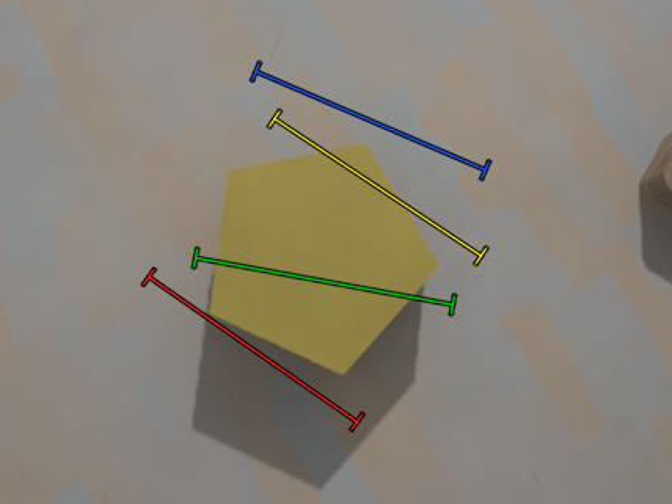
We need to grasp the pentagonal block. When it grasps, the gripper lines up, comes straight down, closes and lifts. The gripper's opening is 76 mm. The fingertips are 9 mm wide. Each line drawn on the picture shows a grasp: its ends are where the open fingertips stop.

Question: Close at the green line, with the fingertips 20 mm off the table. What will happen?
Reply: It's held firmly, and lifts cleanly.
